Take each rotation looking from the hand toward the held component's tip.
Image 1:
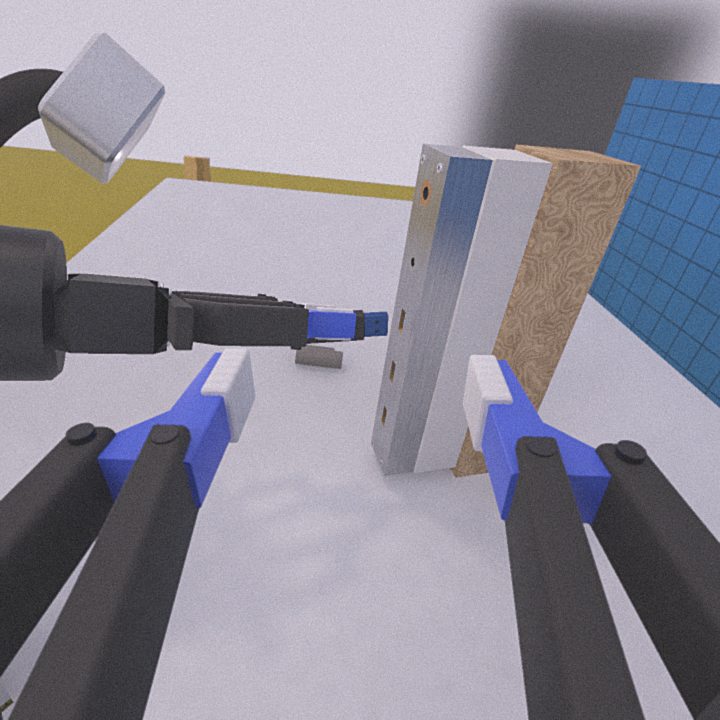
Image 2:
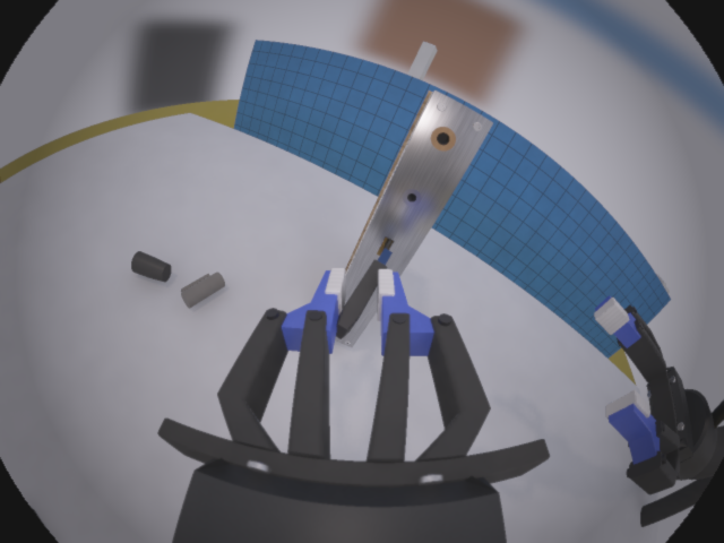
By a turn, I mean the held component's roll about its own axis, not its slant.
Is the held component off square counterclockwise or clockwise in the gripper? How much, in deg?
Clockwise, 21.5 degrees
